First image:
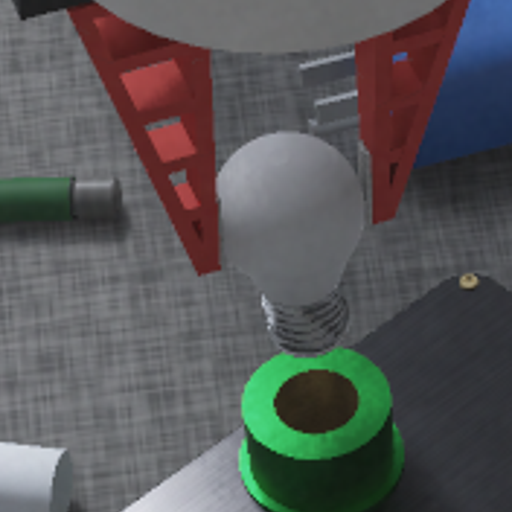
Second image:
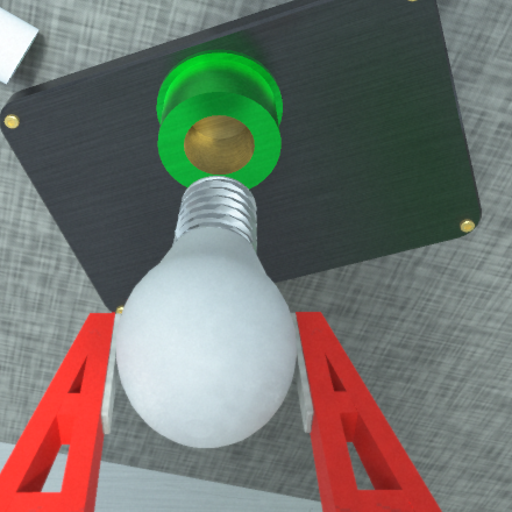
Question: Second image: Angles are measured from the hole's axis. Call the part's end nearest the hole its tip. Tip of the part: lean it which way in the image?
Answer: Left
